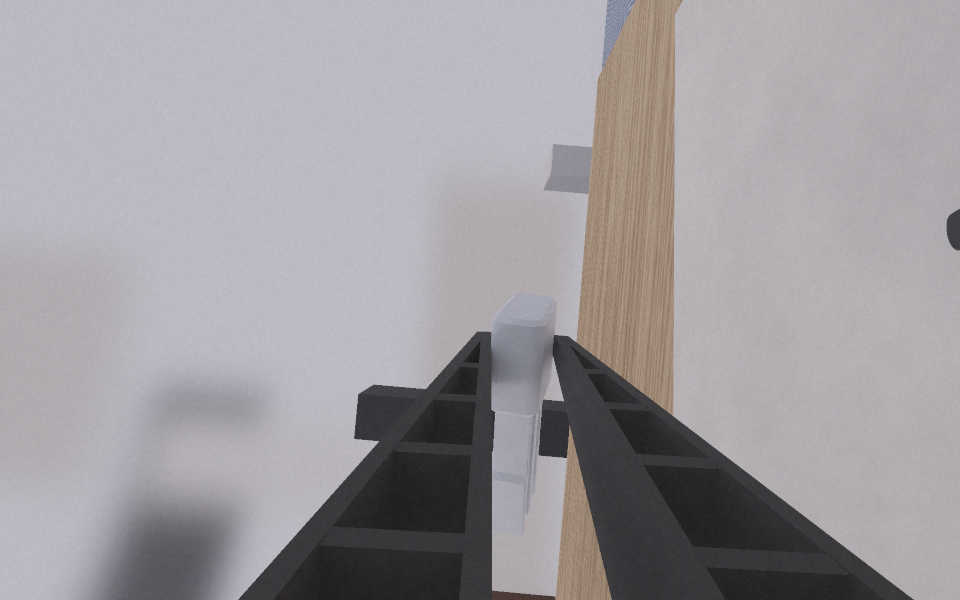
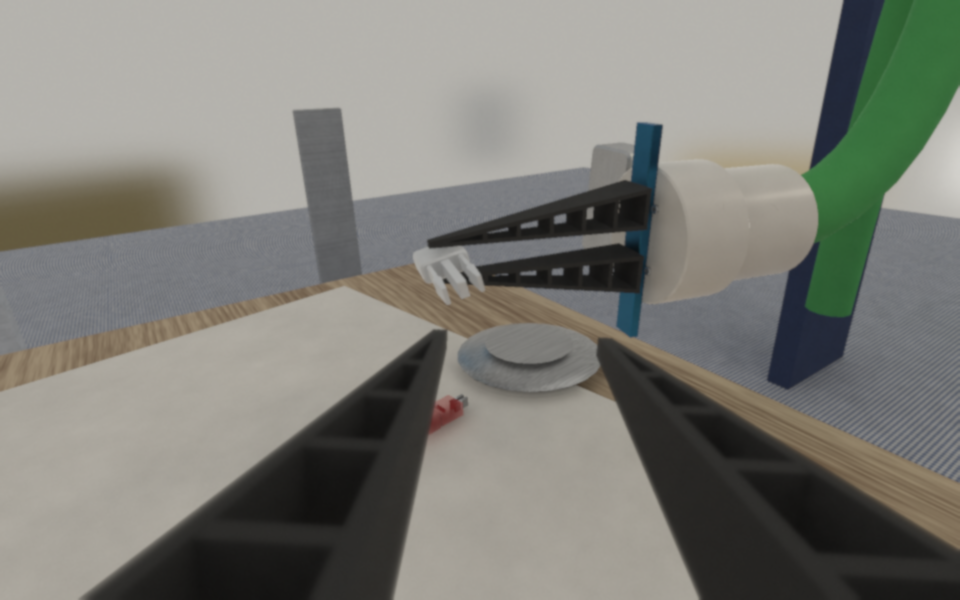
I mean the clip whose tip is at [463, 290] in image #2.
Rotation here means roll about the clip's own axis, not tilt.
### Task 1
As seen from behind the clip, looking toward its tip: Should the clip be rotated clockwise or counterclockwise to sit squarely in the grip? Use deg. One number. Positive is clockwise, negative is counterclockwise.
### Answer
-14
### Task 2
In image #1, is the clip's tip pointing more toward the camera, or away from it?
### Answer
away
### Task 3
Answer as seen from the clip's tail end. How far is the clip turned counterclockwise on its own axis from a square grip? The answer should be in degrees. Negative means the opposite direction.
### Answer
-14
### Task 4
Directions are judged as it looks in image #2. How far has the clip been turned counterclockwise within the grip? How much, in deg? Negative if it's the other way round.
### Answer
14
